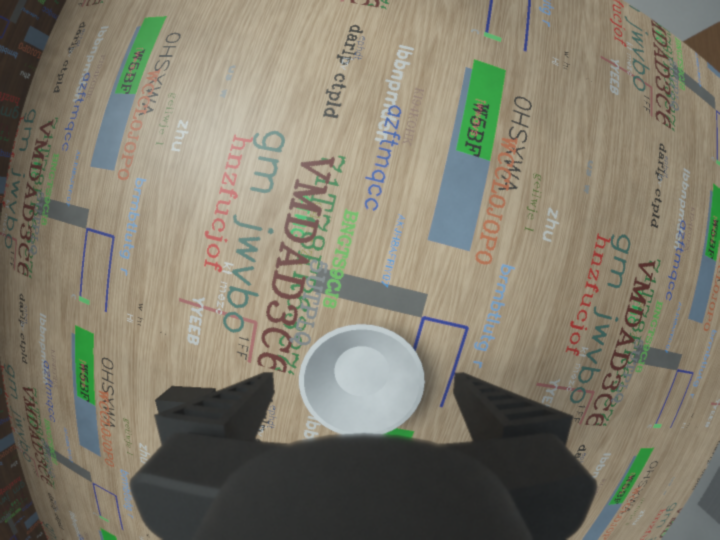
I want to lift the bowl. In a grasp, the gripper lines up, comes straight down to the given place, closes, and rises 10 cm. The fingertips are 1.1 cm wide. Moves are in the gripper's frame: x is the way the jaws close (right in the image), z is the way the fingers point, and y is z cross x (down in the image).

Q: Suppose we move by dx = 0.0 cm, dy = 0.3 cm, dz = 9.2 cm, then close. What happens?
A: It slips out as the fingers close.

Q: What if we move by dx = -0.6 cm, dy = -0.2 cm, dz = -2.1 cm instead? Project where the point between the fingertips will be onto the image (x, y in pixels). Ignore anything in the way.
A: (348, 402)

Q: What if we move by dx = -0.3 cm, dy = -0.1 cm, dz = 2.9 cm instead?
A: (357, 360)
